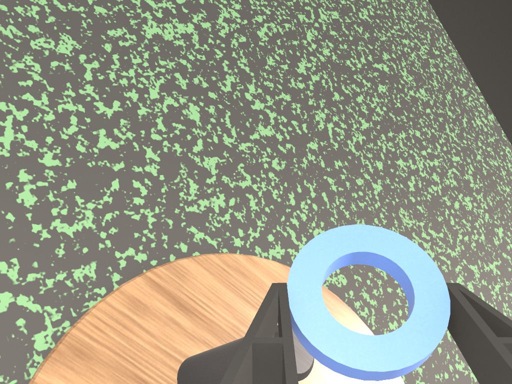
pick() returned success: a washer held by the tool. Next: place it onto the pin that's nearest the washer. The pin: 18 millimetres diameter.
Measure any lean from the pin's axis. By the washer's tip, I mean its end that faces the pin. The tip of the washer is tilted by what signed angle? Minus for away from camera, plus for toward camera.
-31°
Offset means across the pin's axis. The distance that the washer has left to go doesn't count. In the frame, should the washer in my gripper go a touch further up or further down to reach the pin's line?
down
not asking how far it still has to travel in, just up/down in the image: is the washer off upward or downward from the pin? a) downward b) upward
b
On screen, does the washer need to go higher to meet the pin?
No
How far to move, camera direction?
2.7 mm toward the camera.
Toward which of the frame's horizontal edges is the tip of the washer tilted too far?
Toward the bottom edge
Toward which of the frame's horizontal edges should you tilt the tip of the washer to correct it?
Toward the top edge
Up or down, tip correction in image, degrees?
Up 20°
